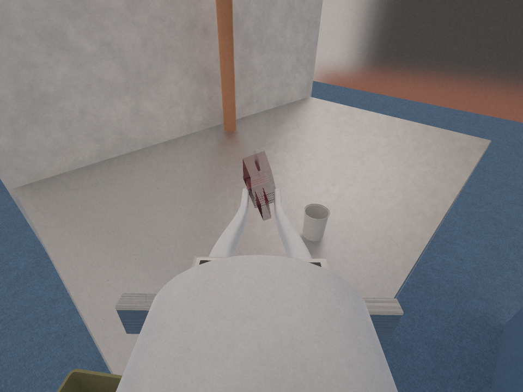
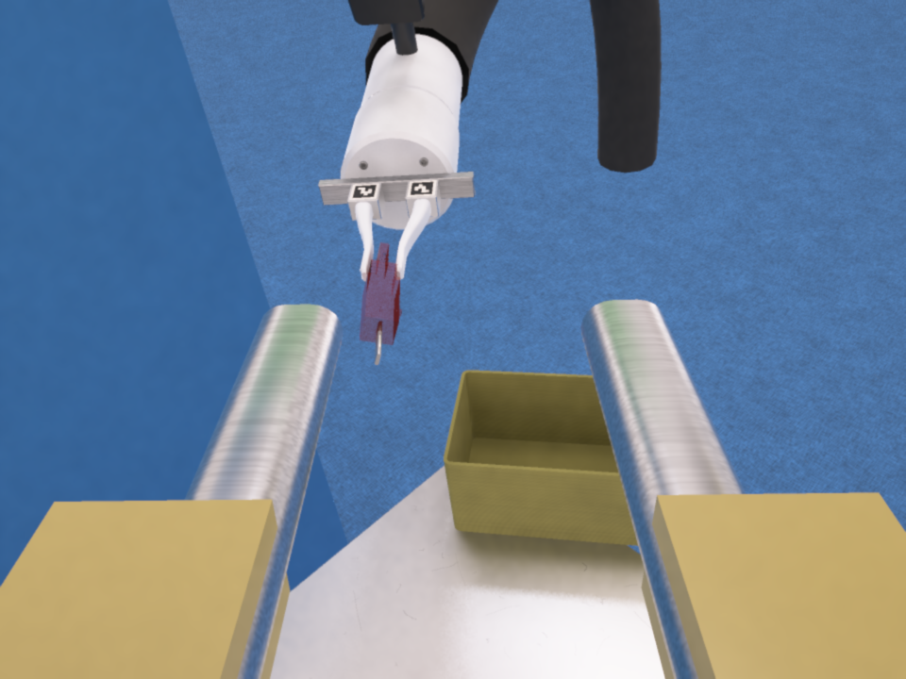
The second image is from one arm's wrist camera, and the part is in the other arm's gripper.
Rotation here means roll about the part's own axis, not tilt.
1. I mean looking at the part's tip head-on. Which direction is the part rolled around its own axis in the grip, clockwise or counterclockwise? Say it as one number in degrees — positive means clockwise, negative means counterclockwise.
+20

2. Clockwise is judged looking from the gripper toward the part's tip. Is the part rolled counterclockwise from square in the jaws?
yes

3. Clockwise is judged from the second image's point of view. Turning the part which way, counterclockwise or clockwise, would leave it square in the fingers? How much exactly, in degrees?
20° counterclockwise

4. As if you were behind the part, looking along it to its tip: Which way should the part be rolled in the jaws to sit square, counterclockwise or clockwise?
clockwise
